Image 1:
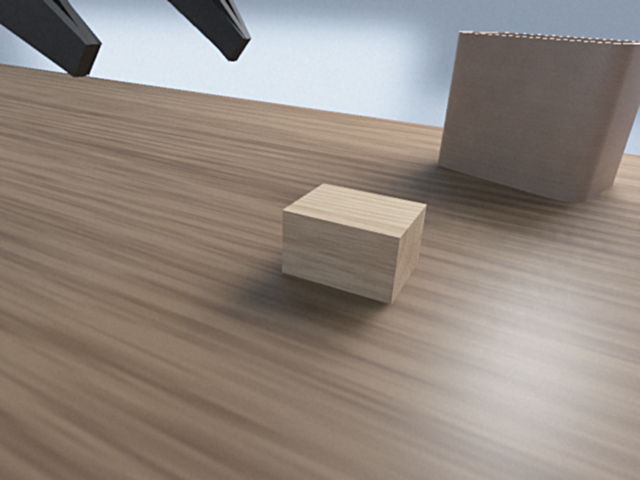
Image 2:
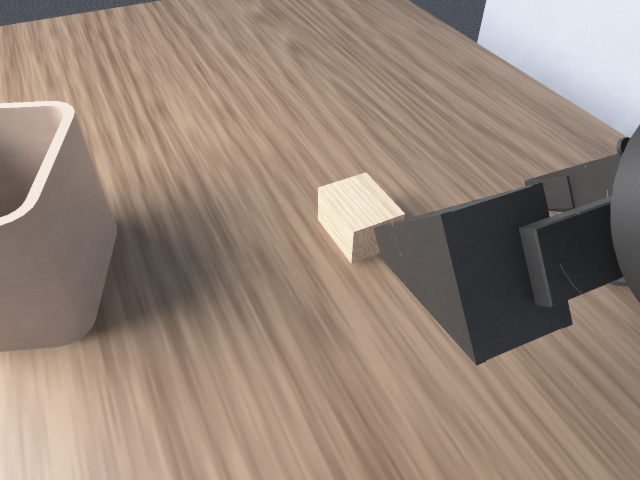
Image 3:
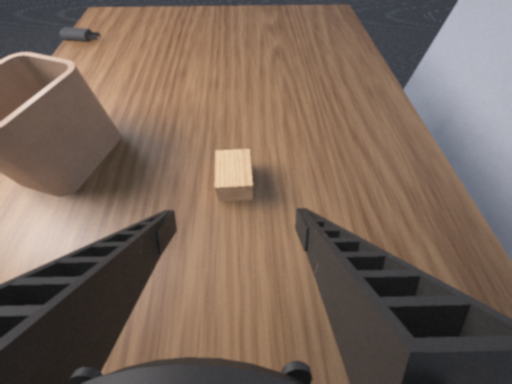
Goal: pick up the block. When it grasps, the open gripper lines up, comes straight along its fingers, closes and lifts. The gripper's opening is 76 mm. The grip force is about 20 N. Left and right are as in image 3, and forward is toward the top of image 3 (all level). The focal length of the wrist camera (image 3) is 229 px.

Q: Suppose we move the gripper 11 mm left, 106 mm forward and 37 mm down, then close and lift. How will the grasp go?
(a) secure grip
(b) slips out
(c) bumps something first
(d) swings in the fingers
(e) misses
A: e

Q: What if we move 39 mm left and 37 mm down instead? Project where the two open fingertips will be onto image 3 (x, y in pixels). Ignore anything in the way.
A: (138, 240) and (237, 238)

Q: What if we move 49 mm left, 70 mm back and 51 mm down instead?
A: (105, 349) and (220, 346)

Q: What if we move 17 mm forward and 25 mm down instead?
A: (189, 213) and (288, 211)

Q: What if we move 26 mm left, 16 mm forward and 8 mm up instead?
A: (135, 192) and (254, 190)

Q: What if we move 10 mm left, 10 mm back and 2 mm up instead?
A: (155, 233) and (281, 231)

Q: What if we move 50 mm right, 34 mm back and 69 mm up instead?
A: (257, 227) and (503, 223)

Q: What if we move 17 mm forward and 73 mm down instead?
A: (201, 236) and (281, 234)

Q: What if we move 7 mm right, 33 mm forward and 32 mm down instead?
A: (202, 200) and (293, 198)
